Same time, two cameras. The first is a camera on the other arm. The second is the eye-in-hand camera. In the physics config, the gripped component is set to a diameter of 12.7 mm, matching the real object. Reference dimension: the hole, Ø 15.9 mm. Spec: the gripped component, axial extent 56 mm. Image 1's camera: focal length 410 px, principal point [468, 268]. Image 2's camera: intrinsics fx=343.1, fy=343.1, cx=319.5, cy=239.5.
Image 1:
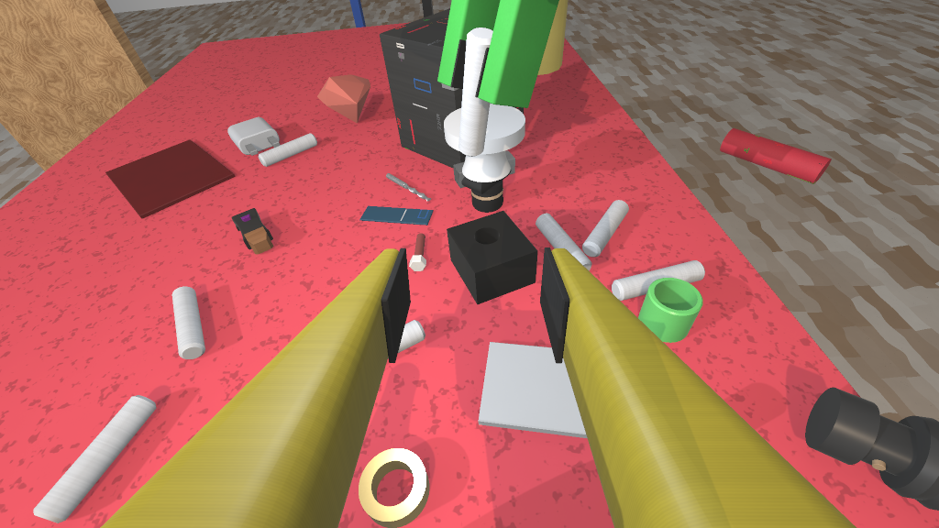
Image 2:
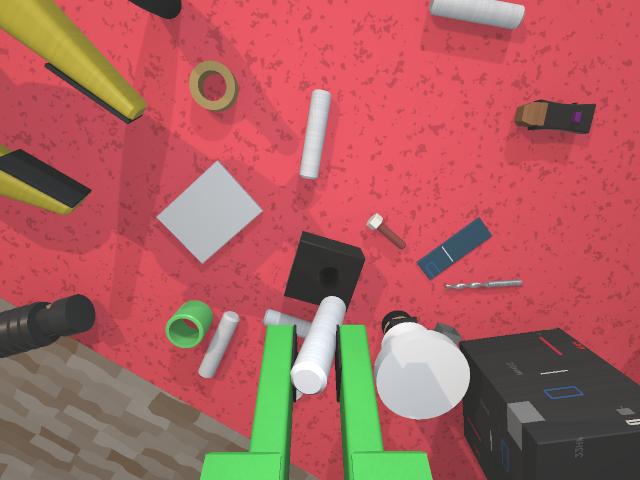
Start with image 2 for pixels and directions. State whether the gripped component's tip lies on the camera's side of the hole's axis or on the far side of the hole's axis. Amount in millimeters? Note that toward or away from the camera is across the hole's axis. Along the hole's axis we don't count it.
8 mm to the camera's side
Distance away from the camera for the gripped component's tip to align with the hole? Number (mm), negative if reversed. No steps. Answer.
8
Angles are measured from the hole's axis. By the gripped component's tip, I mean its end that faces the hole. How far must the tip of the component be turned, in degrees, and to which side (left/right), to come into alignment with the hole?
12 degrees, left
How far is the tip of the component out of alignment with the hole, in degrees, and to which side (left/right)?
12 degrees, right
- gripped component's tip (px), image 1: [470, 150]
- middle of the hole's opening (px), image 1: [486, 235]
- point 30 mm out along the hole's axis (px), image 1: [484, 195]
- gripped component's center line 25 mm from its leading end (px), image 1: [475, 104]
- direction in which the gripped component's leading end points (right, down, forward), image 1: [-0.08, 0.60, 0.80]
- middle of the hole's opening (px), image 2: [329, 278]
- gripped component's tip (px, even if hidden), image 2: [333, 306]
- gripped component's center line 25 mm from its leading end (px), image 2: [324, 333]
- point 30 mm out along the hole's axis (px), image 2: [331, 296]
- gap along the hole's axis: 61 mm
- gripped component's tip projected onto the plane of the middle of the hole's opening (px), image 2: [328, 266]
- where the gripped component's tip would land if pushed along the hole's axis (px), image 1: [477, 242]
